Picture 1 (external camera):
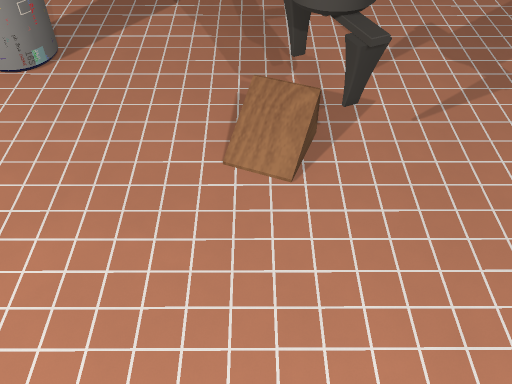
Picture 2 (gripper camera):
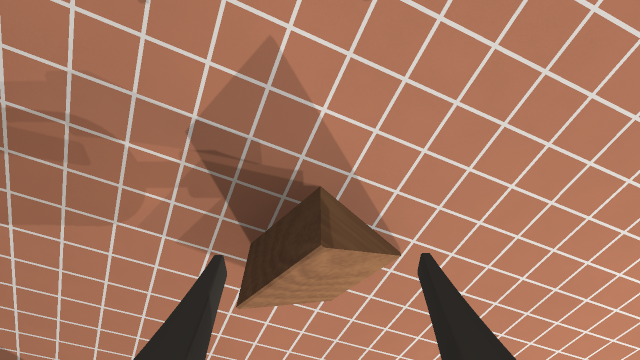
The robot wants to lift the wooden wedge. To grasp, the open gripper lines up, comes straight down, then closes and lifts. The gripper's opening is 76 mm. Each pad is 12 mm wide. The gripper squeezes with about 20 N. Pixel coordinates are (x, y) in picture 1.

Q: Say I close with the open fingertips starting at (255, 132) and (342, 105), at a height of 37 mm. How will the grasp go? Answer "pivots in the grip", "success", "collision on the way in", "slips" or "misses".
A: misses
